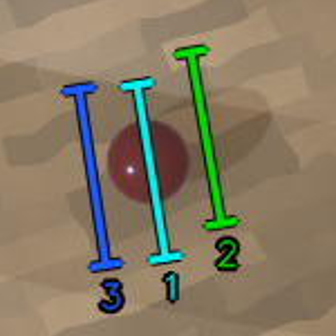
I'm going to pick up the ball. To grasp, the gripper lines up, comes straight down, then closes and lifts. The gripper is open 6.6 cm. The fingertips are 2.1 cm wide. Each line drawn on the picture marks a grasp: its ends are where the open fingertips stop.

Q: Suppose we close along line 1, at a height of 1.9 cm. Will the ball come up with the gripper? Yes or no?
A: Yes
